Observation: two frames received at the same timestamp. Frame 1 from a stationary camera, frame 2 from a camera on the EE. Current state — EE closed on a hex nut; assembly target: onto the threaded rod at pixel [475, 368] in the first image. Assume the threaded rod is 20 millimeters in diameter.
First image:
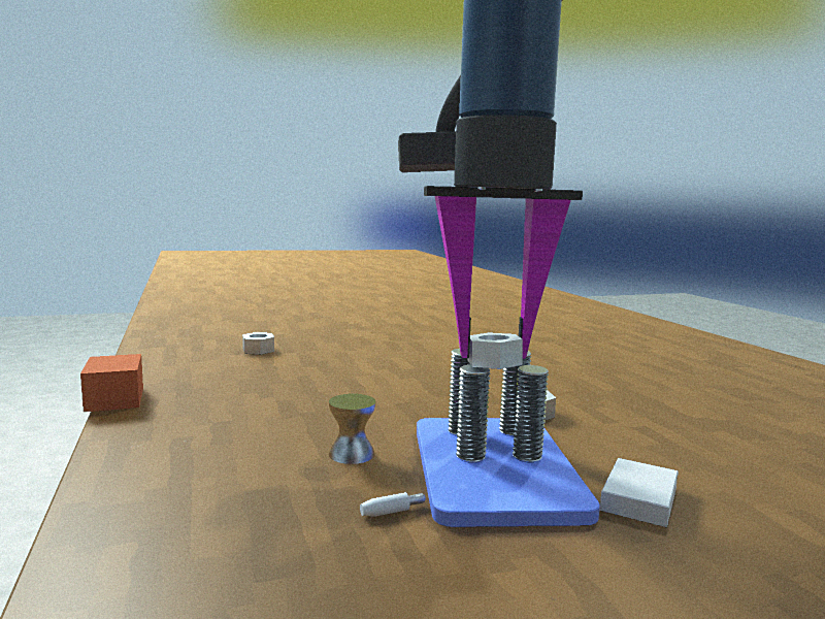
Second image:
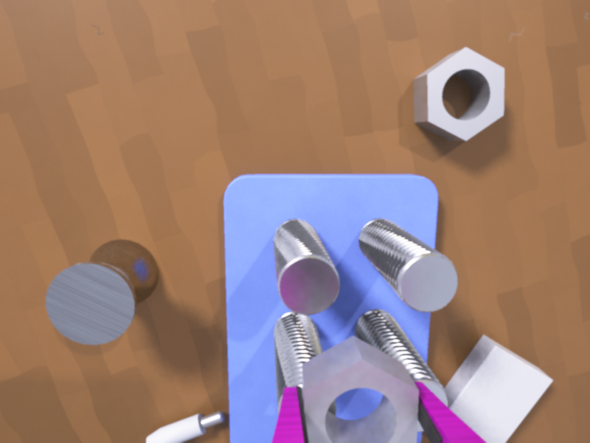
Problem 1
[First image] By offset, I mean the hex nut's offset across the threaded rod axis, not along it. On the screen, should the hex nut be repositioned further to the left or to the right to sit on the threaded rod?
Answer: It should be repositioned further to the left.

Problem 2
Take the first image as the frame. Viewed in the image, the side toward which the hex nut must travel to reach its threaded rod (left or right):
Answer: Left

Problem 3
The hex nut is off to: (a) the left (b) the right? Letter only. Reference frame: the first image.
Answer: b

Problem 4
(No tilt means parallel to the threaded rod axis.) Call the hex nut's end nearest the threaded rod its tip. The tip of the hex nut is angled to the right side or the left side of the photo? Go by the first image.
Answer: It is angled to the right side.

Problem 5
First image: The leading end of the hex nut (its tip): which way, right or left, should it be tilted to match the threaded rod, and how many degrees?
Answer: Left, 3.4°

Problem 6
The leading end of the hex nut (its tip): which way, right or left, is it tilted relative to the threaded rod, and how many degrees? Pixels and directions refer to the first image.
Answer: Right, 3.4°

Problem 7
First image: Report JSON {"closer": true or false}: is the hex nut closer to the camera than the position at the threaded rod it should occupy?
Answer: {"closer": false}

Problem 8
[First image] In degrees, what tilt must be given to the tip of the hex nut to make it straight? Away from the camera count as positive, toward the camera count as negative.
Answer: +3.0°
